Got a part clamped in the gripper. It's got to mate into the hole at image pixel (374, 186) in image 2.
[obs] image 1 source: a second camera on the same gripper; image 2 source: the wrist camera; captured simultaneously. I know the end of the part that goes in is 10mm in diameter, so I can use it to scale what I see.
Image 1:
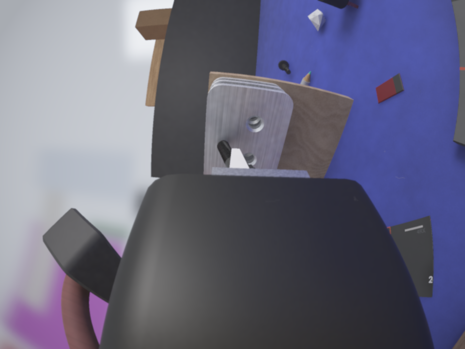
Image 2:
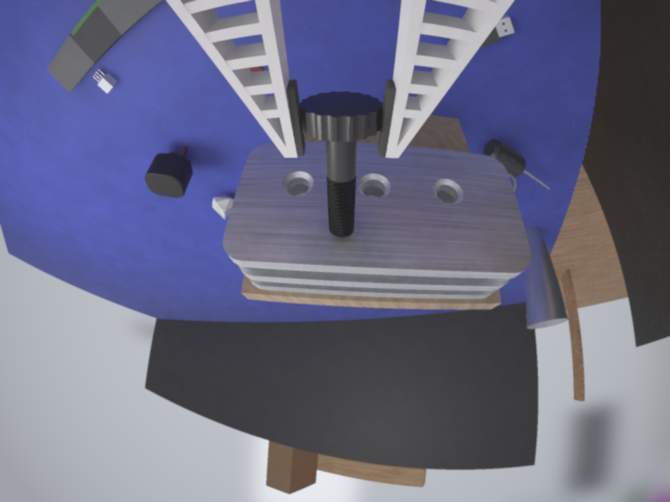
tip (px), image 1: (222, 145)
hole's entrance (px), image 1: (248, 159)
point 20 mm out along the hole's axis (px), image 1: (250, 173)
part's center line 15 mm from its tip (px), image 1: (227, 154)
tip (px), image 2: (341, 229)
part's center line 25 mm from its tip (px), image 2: (341, 175)
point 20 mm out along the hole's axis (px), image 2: (378, 153)
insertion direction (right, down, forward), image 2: [0.04, 0.43, 0.90]
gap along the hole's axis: 1.4 mm
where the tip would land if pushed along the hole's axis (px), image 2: (341, 231)
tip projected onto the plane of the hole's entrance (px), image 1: (222, 144)
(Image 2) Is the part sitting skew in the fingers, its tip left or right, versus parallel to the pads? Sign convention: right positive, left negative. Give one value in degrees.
0
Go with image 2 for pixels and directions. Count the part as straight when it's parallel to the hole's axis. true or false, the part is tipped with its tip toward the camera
true
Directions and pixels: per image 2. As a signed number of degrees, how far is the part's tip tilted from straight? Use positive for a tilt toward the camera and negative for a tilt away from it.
+16°
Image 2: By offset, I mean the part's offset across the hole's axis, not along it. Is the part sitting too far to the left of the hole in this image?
Yes
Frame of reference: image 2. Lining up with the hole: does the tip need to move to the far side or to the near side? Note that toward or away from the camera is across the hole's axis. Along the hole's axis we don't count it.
far side
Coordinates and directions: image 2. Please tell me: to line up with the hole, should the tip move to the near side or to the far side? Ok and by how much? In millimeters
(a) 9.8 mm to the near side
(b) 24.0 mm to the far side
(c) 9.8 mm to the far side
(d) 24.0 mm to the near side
b
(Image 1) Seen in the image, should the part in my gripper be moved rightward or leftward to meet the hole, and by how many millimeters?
Rightward, 21.1 mm
